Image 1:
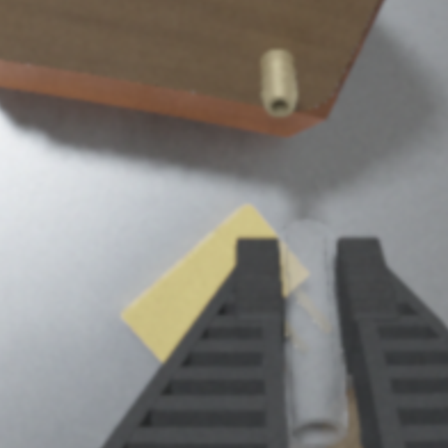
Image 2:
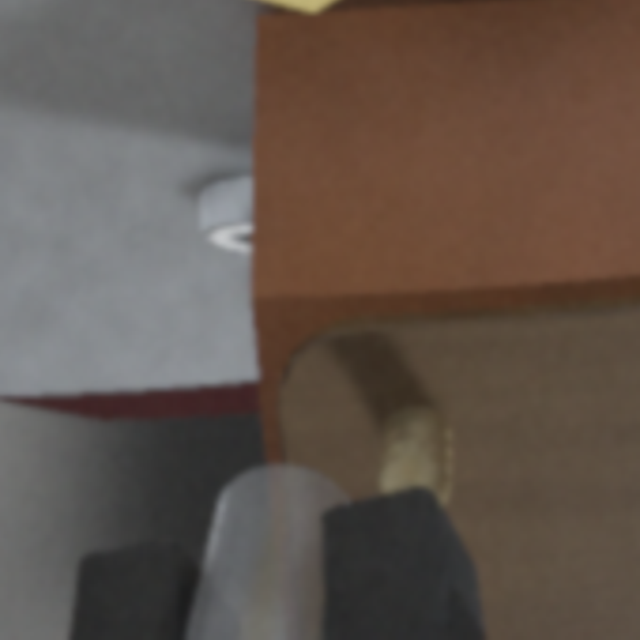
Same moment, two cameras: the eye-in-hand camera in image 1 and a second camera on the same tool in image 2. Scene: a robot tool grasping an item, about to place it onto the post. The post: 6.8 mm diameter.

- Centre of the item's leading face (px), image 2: (286, 514)
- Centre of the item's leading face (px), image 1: (305, 237)
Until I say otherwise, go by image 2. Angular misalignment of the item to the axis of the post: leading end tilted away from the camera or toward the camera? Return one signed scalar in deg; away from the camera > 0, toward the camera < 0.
-3
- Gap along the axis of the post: 0.0197 m
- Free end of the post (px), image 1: (280, 106)
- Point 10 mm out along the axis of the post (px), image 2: (409, 567)
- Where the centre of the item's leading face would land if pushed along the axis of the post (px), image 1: (300, 159)
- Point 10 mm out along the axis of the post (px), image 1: (281, 144)
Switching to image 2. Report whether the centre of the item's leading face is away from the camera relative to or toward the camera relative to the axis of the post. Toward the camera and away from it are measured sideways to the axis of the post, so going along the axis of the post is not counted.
Toward
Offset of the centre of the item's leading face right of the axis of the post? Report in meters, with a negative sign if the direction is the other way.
-0.0101
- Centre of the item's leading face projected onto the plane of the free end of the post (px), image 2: (313, 392)
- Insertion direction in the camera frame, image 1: [0.00, -0.83, 0.57]
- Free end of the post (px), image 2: (413, 504)
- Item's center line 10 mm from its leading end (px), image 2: (272, 599)
